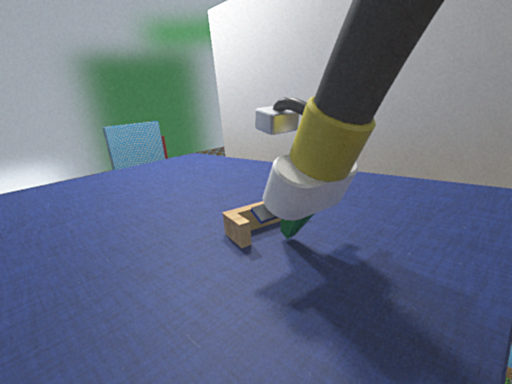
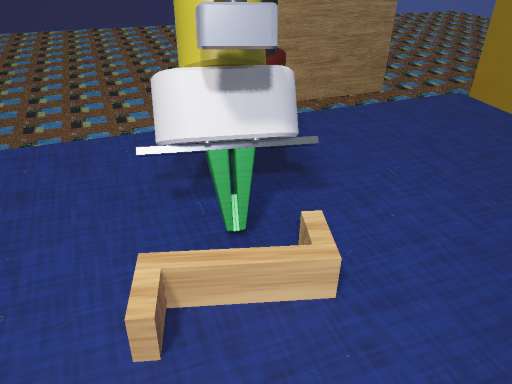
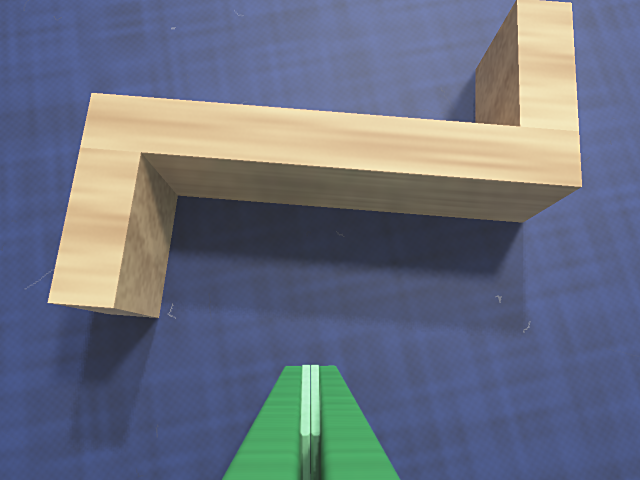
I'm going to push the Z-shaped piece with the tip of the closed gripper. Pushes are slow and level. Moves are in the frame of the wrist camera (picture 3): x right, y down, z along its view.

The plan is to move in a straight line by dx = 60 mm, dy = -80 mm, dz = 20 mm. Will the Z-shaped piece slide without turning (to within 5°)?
No
